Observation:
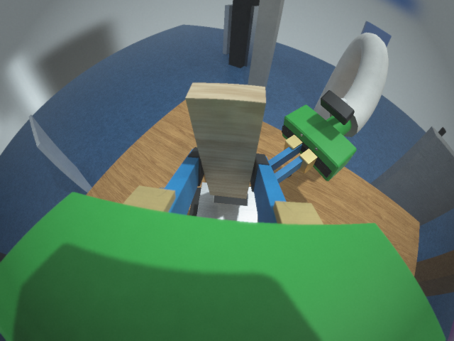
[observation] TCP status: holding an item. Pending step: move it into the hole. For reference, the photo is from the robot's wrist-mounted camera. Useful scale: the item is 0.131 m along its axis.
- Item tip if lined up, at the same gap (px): [232, 191]

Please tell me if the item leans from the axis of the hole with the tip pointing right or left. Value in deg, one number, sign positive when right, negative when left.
4

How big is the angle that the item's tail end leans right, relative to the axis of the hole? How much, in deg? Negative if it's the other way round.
-4
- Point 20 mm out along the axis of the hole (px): [232, 191]
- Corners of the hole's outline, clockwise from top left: [214, 191], [247, 194], [247, 205], [213, 202]

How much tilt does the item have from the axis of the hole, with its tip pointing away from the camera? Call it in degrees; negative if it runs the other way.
2

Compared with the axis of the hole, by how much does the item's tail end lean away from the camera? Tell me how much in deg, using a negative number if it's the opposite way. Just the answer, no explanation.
-2

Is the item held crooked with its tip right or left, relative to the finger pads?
Right
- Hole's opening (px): [230, 198]
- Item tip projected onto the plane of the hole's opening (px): [227, 197]
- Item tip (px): [228, 191]
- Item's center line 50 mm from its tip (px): [228, 168]
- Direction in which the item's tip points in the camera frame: [0.02, 0.49, 0.87]
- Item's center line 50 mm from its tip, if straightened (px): [232, 167]
